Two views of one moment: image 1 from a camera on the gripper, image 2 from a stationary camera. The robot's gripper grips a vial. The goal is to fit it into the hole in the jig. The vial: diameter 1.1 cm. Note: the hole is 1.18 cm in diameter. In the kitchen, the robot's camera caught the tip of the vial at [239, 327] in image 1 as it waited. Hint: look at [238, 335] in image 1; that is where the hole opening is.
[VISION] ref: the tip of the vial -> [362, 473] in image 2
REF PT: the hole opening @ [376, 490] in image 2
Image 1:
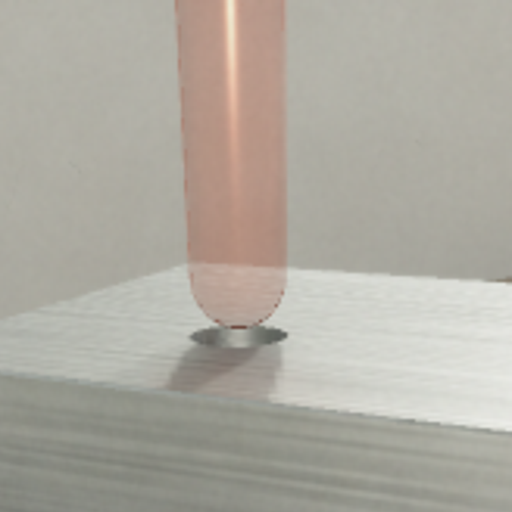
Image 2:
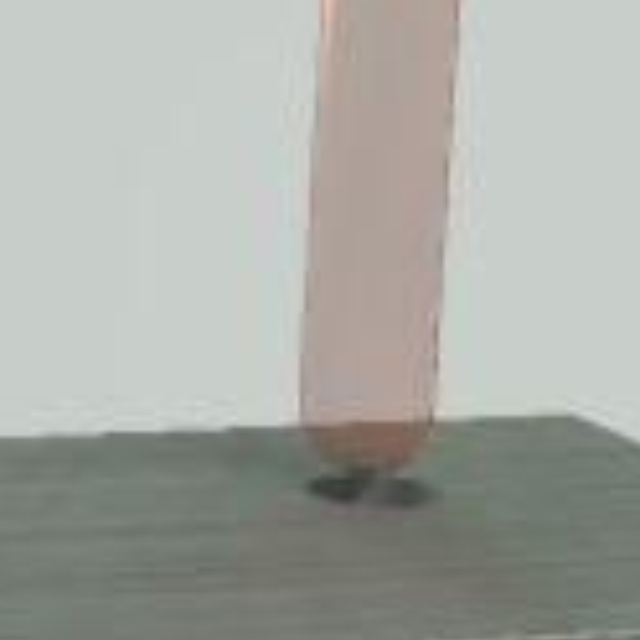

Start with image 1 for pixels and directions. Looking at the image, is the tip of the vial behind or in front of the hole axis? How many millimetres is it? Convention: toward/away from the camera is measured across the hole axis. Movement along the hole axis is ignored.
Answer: 1.4 mm in front
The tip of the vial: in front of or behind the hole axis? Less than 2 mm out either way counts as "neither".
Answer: neither
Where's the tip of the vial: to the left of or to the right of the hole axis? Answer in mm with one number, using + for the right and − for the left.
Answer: 0.1
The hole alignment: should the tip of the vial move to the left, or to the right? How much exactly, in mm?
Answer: 0.1 mm left
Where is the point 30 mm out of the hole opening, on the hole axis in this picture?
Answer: [228, 23]
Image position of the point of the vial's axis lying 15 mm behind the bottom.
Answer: [235, 180]
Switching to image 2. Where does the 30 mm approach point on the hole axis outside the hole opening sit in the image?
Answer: [400, 119]
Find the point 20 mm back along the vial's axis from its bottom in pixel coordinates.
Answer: [377, 227]
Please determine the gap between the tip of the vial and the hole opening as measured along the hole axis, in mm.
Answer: 1.2
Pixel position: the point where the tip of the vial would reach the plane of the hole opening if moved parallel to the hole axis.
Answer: [361, 488]
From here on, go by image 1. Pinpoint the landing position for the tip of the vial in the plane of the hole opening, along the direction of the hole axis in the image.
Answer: [239, 338]
